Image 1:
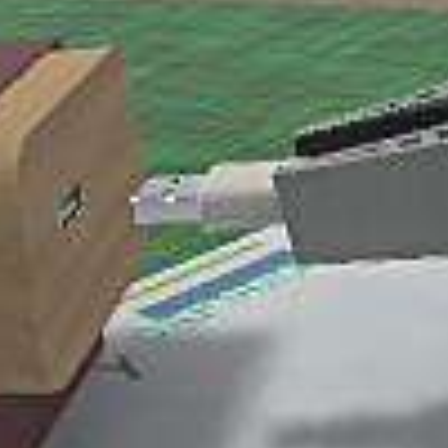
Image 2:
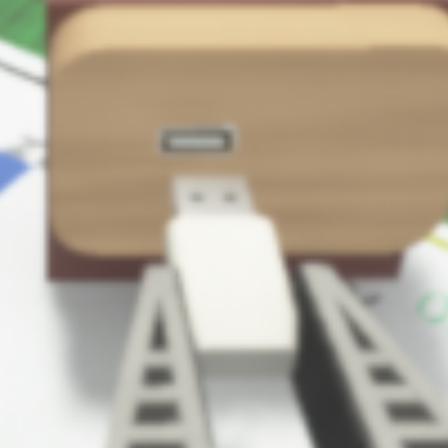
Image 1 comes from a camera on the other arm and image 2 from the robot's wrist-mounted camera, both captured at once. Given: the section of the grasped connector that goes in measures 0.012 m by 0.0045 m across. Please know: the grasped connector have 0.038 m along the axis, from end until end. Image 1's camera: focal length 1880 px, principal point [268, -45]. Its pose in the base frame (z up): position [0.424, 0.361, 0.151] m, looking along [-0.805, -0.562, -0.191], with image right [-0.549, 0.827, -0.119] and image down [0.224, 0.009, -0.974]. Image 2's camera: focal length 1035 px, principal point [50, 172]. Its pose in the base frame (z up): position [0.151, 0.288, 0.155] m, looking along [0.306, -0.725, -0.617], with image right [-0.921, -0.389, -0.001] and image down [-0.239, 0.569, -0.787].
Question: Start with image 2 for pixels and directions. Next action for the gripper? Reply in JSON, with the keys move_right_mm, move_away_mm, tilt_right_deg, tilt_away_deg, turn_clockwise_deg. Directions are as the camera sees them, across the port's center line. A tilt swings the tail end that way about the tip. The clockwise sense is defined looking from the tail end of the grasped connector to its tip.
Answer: {"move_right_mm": 0.0, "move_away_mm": 0.2, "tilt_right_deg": 0, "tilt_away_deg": 0, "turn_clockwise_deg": 0}
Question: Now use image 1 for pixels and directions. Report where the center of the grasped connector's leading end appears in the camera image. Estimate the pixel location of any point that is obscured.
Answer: [141, 201]
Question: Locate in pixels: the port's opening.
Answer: [70, 206]
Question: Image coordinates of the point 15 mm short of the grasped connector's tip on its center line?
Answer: [223, 196]
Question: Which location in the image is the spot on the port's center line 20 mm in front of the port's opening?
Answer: [179, 199]
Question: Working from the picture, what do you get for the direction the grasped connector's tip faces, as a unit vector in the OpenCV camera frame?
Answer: [-0.98, 0.08, 0.19]
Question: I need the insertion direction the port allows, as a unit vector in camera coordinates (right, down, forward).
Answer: [-0.98, 0.08, 0.20]
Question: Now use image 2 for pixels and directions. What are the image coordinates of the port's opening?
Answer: [197, 140]
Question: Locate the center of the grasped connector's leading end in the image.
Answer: [207, 186]
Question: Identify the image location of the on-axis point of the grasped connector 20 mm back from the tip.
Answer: [224, 270]
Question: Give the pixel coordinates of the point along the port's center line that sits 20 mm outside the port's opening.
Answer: [212, 214]
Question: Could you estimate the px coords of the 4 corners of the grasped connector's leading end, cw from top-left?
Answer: [171, 175], [245, 175], [242, 196], [169, 197]
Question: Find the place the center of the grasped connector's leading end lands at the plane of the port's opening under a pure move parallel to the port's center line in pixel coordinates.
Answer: [197, 139]
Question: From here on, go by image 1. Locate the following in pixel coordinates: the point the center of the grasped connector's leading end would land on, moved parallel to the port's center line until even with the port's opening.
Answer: [70, 205]
